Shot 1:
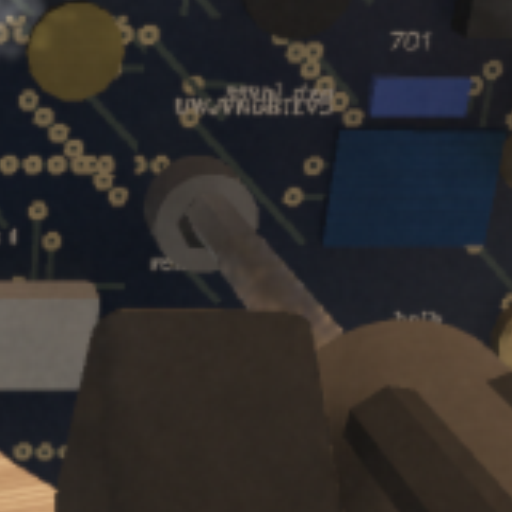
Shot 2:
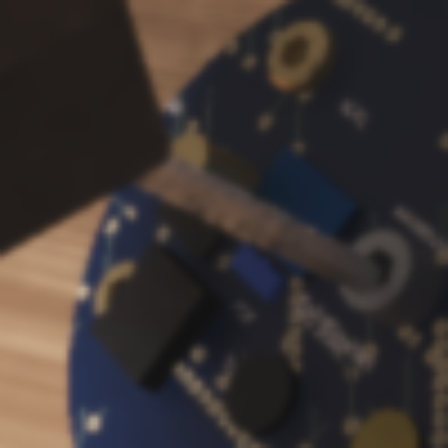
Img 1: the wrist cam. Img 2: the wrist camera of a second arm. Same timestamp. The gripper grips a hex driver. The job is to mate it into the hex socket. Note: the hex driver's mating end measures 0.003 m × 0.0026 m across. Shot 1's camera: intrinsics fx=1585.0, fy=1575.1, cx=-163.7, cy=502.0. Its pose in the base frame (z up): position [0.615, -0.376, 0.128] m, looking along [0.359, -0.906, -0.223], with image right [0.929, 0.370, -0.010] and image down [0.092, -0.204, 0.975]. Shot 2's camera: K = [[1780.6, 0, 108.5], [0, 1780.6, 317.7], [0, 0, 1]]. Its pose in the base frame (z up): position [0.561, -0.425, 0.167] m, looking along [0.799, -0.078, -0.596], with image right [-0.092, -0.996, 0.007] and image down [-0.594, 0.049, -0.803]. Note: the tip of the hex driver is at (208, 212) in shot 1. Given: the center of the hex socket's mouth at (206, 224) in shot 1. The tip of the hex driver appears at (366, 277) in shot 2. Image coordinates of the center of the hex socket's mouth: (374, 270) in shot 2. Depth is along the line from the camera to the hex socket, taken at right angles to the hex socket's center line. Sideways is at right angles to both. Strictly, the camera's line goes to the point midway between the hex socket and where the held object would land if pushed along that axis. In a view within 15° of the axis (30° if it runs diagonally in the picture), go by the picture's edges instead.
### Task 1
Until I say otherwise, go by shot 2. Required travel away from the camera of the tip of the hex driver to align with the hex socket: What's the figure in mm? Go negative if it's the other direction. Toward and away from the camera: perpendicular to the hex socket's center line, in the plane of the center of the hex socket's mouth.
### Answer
0
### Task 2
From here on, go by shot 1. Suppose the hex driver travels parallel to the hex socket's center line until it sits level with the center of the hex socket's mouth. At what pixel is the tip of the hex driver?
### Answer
(207, 211)
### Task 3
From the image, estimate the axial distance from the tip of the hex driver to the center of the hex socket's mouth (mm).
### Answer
0 mm
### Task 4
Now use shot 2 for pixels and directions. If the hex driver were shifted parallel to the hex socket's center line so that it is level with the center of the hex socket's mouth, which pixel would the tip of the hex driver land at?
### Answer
(368, 278)
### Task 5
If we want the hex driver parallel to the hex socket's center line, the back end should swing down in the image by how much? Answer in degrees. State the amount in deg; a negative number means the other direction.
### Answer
-2
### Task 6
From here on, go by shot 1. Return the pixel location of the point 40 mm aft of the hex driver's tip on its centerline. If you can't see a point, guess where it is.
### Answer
(404, 460)
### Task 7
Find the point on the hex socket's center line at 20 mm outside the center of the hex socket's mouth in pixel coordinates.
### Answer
(278, 335)
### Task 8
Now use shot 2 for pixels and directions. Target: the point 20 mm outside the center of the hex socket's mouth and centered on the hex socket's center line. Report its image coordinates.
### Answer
(214, 177)
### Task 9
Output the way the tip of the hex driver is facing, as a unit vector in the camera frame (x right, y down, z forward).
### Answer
[0.70, 0.29, 0.66]
